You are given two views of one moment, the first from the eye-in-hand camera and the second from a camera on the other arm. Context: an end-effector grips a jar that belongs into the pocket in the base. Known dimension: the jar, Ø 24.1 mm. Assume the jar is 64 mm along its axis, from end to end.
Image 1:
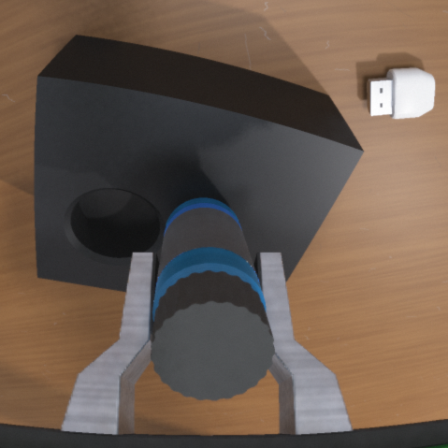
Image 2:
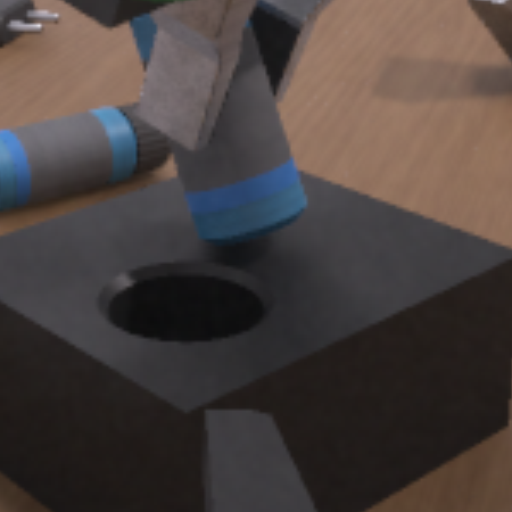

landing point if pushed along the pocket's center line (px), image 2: (255, 244)
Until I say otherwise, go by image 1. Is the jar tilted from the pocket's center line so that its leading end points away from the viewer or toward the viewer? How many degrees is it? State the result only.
away, 22°
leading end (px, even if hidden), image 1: (202, 232)
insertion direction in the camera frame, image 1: [-0.02, -0.76, 0.65]
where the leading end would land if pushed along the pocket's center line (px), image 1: (202, 224)
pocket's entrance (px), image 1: (113, 230)
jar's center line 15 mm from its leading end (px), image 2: (234, 161)
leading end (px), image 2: (255, 228)
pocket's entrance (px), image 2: (185, 299)
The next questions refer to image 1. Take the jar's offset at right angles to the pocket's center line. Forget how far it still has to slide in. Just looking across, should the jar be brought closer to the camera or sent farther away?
farther away
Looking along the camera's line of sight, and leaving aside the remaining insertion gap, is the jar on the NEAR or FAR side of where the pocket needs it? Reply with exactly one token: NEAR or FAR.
NEAR
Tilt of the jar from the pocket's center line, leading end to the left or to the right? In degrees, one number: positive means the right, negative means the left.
+2
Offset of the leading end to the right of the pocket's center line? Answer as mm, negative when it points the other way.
+28.9
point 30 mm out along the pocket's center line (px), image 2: (184, 156)
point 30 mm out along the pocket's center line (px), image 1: (100, 300)
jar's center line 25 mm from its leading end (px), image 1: (205, 265)
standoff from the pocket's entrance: 3.8 mm
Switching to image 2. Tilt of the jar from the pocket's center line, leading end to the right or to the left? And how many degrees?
right, 18°
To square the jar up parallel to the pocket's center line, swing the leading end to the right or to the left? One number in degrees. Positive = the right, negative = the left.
-18
